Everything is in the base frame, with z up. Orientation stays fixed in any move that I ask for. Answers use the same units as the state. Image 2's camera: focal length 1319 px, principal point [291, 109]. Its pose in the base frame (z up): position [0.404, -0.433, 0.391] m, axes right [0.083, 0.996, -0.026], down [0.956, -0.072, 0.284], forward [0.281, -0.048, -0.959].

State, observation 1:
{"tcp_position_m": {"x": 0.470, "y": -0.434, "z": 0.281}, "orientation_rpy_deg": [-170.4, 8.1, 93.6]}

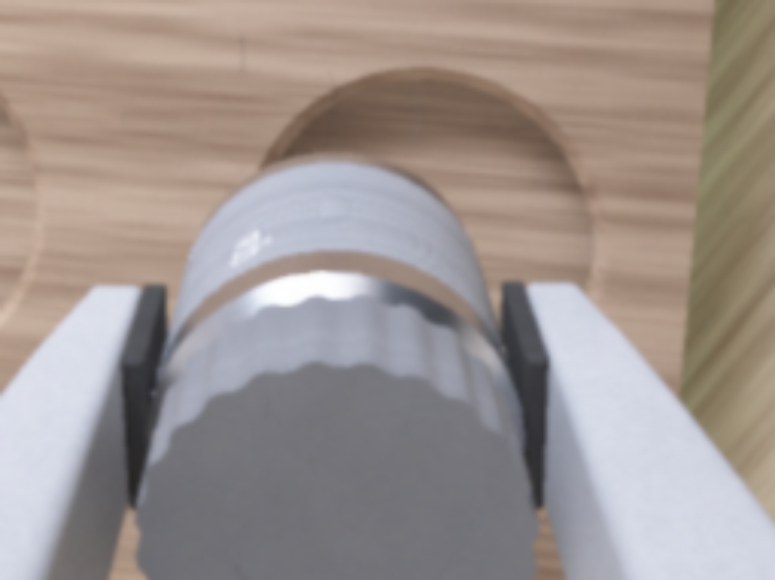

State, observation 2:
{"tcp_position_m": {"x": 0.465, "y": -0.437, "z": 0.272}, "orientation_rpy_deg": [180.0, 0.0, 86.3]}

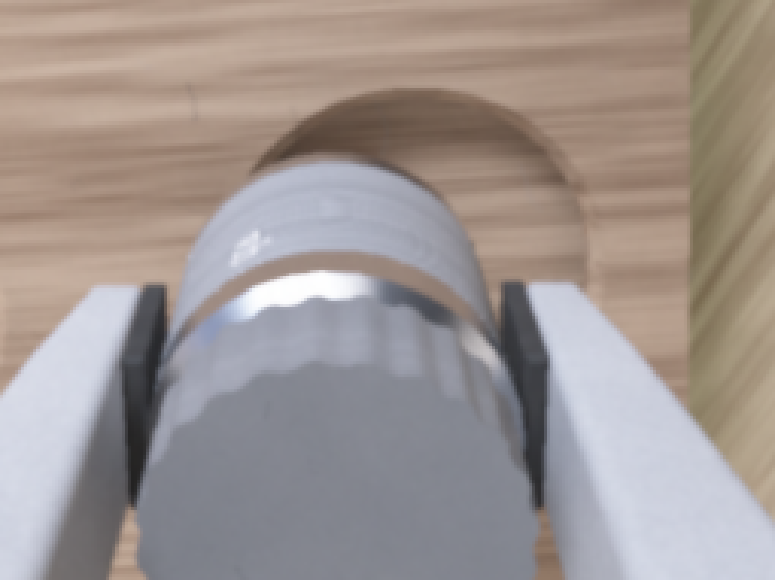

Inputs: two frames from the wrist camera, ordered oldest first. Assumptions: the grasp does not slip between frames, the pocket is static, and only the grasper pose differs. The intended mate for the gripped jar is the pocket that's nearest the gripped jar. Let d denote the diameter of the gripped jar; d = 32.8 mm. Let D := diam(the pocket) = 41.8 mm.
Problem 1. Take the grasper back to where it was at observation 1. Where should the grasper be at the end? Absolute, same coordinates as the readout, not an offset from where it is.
{"x": 0.470, "y": -0.434, "z": 0.281}
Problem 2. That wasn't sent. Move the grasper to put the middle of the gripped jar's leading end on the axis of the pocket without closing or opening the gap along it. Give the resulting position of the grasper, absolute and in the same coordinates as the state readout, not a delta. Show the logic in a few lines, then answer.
Now at {"x": 0.465, "y": -0.437, "z": 0.272}
Move by {"x": 0.002, "y": 0.009, "z": 0.000}
x: 0.465 + 0.002 = 0.467
y: -0.437 + 0.009 = -0.428
z: 0.272 + 0.000 = 0.272
=> {"x": 0.467, "y": -0.428, "z": 0.272}
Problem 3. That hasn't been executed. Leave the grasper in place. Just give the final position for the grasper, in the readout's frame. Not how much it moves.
{"x": 0.465, "y": -0.437, "z": 0.272}
